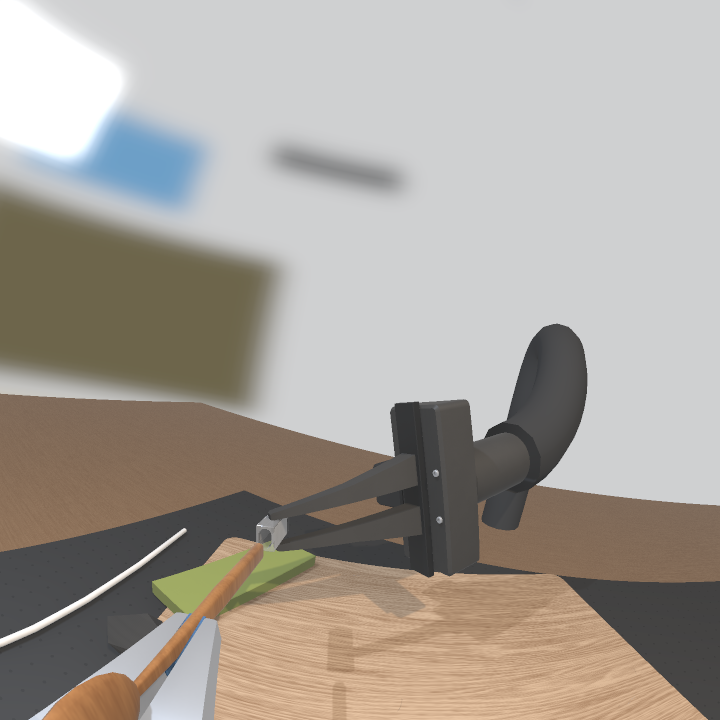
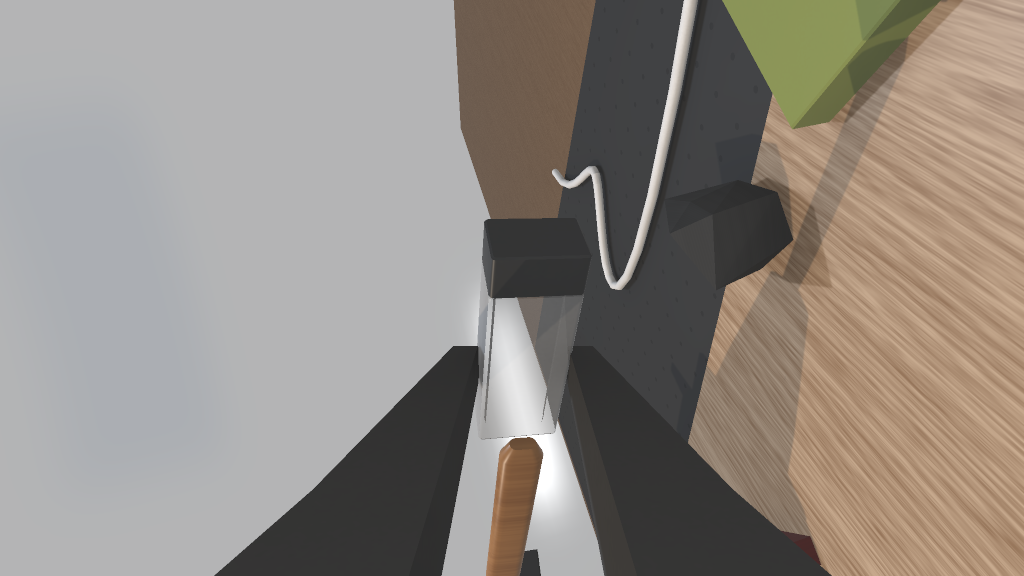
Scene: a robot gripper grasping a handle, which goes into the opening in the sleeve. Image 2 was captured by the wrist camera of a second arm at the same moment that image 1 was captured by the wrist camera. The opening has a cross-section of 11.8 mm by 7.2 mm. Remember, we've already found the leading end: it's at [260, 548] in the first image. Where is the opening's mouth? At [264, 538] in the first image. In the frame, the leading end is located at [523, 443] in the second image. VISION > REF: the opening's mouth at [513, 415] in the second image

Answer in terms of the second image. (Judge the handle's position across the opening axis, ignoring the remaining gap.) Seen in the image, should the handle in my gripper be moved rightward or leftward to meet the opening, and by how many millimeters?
Leftward, 2.7 mm

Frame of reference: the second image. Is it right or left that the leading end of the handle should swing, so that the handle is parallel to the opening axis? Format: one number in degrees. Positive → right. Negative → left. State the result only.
0

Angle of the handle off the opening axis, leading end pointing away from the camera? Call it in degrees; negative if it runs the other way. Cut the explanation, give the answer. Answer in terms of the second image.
0

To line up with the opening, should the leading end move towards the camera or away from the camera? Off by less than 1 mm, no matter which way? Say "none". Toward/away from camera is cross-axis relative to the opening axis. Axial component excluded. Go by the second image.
none

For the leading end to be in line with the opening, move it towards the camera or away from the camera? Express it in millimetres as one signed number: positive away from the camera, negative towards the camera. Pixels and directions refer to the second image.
-0.6

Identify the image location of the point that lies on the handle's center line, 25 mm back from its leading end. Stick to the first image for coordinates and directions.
[246, 565]

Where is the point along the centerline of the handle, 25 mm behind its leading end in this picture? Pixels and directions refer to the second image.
[513, 505]

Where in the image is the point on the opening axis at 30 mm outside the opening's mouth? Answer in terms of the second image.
[503, 495]

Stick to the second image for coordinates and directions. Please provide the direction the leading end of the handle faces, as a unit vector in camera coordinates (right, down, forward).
[0.09, -0.77, -0.64]

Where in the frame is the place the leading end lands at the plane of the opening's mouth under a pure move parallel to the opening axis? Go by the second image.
[527, 415]

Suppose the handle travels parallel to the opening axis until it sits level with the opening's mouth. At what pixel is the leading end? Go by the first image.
[265, 543]
